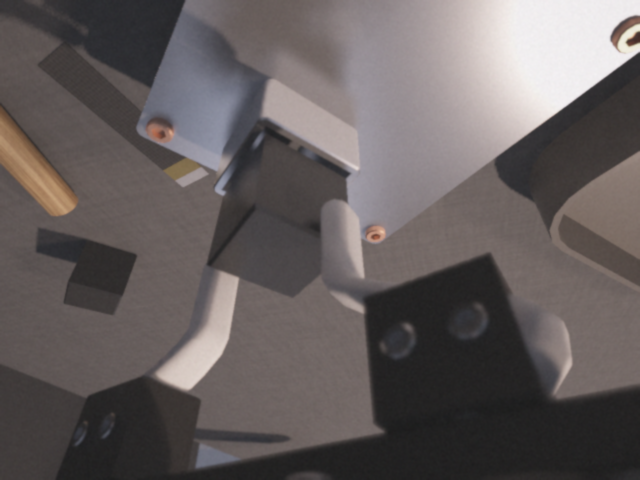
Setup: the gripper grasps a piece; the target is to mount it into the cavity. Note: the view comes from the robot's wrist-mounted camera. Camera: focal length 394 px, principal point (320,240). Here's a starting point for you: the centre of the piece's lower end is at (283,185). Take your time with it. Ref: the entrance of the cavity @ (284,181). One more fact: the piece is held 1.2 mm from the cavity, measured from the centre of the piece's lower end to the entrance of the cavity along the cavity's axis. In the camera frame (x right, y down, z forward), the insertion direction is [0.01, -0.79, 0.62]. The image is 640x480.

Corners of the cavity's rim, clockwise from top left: (265,125), (352,173), (299,224), (221,189)
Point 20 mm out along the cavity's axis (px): (278,245)
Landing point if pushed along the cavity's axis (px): (284,182)
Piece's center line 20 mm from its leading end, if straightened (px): (277,250)
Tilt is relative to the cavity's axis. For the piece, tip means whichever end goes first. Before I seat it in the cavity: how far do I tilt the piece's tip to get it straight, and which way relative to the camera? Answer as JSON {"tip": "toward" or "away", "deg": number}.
{"tip": "toward", "deg": 4}
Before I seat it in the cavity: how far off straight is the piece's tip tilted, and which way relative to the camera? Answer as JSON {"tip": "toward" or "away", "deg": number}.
{"tip": "away", "deg": 4}
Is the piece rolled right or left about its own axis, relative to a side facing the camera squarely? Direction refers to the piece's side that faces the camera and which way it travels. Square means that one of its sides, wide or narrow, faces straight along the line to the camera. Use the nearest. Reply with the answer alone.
Right
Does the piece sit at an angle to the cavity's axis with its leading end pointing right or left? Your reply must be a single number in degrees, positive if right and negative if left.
0
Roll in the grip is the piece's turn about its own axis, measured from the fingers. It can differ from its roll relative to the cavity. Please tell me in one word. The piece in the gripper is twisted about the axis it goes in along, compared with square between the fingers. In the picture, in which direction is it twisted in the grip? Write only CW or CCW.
CCW
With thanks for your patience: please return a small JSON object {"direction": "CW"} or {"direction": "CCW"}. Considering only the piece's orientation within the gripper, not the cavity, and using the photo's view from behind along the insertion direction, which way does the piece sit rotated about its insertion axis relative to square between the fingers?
{"direction": "CCW"}
